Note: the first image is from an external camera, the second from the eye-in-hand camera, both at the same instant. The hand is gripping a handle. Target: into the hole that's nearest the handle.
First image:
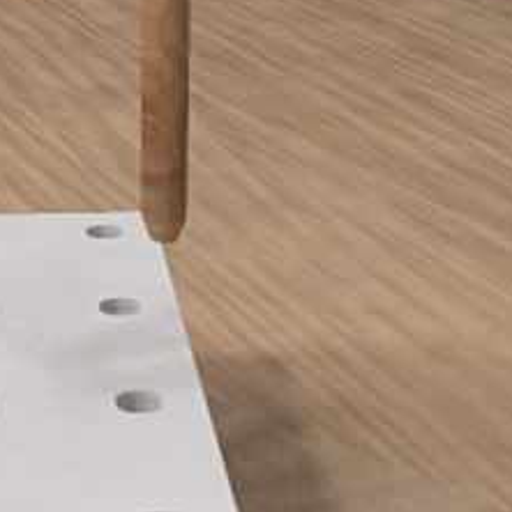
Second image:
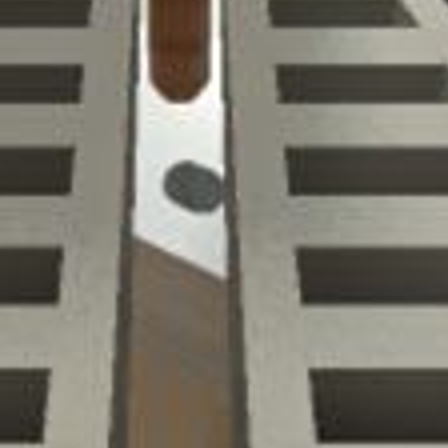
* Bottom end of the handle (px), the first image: (163, 239)
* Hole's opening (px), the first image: (139, 402)
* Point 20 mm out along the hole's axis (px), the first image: (140, 291)
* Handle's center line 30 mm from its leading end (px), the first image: (165, 57)
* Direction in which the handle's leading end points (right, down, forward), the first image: [0.00, 0.91, 0.42]
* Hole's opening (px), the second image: (194, 187)
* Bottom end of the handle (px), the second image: (179, 93)
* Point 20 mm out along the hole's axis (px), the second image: (193, 112)
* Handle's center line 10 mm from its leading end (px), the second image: (179, 48)
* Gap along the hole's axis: 29.1 mm
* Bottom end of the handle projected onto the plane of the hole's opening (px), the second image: (182, 205)
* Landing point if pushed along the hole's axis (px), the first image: (161, 402)

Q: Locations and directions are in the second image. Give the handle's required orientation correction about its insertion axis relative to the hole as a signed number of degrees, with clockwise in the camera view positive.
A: 25°

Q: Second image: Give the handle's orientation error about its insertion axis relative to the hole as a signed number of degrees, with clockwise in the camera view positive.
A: -25°

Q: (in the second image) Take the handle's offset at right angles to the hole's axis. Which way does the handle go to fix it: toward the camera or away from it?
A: Away from the camera, 3.2 mm.
